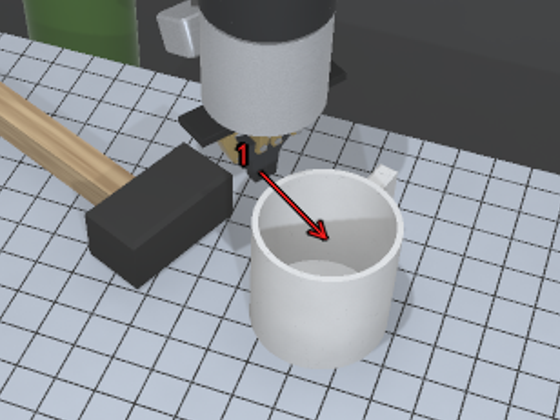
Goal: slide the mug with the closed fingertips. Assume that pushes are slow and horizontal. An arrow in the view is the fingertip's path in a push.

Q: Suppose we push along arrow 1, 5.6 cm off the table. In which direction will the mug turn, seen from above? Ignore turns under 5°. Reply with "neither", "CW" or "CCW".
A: neither
